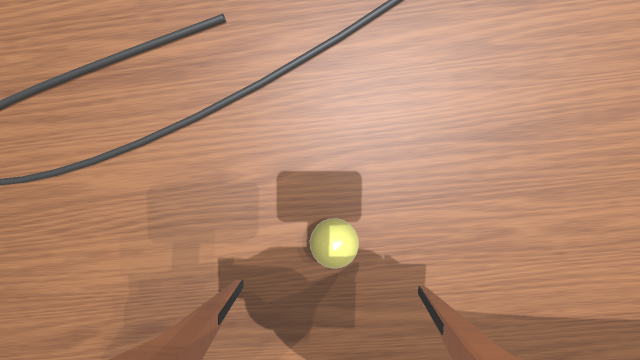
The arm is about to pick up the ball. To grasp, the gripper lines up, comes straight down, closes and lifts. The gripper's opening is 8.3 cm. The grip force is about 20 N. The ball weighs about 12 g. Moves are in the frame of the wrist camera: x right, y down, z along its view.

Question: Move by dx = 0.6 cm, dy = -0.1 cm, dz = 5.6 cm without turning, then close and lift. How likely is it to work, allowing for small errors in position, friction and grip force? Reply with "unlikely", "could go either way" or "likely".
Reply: could go either way

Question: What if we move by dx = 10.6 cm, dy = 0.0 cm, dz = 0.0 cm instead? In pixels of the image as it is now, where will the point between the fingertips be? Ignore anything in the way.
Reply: [551, 286]

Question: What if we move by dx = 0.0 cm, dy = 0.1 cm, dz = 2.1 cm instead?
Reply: [328, 273]

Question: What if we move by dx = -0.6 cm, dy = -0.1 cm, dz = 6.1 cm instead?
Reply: [318, 252]

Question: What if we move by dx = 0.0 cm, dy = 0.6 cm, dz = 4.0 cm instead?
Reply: [327, 271]

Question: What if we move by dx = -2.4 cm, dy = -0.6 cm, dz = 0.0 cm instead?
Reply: [279, 273]

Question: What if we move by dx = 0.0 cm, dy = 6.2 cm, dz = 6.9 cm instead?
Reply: [326, 336]

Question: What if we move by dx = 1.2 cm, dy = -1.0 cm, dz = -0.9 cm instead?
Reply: [357, 271]

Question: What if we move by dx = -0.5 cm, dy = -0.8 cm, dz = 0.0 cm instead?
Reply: [319, 270]
